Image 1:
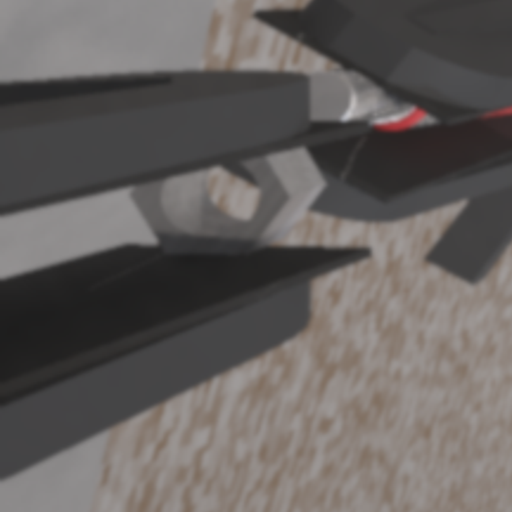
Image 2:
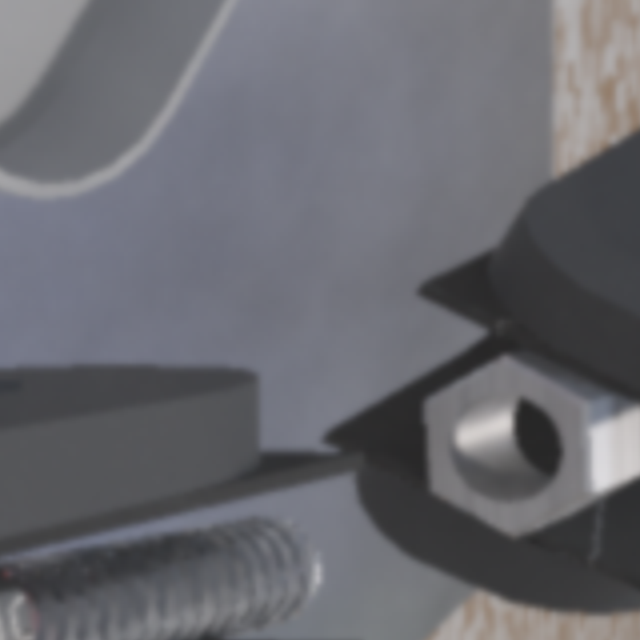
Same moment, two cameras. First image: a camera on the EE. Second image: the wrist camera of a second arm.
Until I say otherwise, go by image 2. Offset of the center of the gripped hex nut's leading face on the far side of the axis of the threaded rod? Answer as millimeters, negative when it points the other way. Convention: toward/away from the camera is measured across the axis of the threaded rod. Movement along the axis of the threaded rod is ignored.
-5.0
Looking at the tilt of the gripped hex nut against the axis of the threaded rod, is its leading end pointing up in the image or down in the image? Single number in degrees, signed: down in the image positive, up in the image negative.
+8
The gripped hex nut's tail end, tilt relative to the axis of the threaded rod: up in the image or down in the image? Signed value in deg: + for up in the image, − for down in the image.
+8
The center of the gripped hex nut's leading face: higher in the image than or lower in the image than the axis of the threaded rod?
Higher
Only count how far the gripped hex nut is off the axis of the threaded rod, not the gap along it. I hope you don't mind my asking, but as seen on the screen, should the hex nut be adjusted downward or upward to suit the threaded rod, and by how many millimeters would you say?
Downward, 4.4 mm
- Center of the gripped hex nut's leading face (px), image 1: (253, 181)
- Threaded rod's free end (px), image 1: (318, 100)
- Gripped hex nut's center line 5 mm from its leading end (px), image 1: (211, 195)
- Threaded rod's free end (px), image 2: (266, 571)
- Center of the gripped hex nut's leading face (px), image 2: (506, 448)
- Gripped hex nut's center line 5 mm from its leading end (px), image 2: (564, 427)
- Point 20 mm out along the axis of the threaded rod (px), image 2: (537, 513)
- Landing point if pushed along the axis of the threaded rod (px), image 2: (350, 472)
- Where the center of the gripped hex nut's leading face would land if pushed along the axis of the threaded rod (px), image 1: (320, 168)
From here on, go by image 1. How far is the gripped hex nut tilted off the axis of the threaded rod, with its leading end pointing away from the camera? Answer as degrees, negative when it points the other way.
-6
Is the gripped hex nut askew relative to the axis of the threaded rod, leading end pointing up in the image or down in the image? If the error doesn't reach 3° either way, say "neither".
Up
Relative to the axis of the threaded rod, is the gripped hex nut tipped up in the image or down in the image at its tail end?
Down
